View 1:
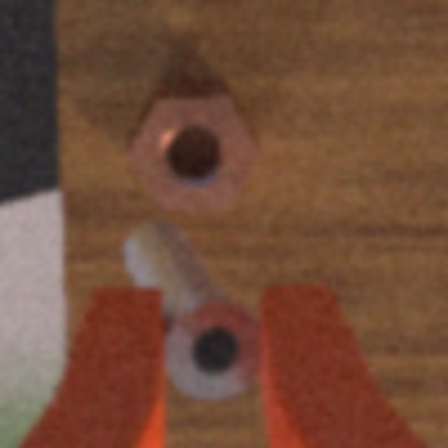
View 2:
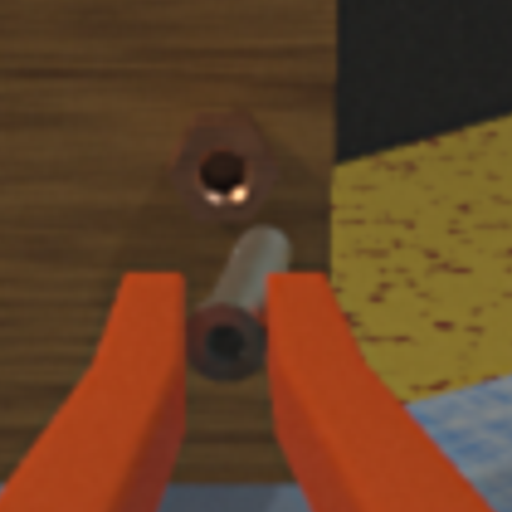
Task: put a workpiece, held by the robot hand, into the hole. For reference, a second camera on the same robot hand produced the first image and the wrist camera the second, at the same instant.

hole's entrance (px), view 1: (194, 154)
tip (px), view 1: (156, 252)
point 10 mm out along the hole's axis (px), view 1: (195, 175)
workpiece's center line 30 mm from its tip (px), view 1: (212, 345)
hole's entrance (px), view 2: (223, 174)
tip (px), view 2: (263, 252)
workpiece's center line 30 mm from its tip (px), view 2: (226, 338)
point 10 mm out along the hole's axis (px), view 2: (224, 192)
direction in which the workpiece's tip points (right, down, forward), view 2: [0.19, -0.33, 0.93]
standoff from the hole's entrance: 39.8 mm
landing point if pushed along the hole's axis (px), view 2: (252, 172)
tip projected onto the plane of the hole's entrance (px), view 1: (159, 157)
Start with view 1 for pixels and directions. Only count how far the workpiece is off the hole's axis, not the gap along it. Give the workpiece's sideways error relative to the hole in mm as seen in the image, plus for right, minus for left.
-4.5 mm
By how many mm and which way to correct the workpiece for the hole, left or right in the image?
4.5 mm right
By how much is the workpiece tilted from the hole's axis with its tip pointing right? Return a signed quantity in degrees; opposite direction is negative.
-10
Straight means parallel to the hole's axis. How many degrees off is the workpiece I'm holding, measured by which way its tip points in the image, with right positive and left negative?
-10°
